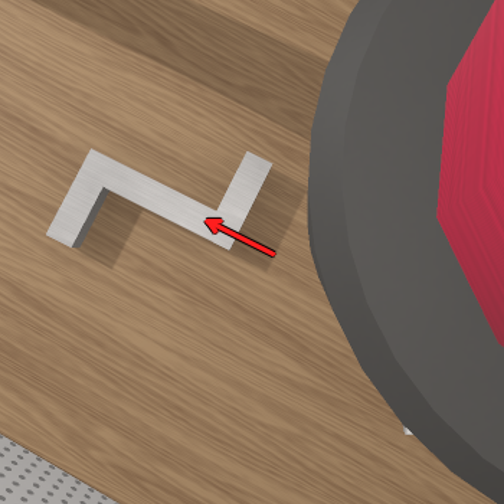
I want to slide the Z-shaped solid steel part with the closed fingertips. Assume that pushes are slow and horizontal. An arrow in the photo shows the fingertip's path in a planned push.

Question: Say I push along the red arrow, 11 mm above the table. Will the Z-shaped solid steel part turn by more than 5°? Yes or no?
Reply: No
